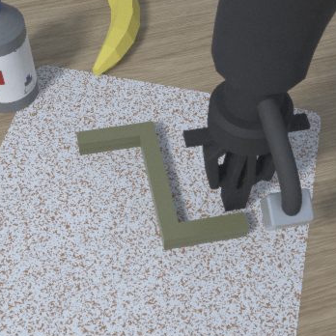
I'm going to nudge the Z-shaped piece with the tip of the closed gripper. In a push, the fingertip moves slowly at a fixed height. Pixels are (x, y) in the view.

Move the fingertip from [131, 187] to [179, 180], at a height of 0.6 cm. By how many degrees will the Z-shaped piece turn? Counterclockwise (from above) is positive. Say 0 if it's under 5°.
0
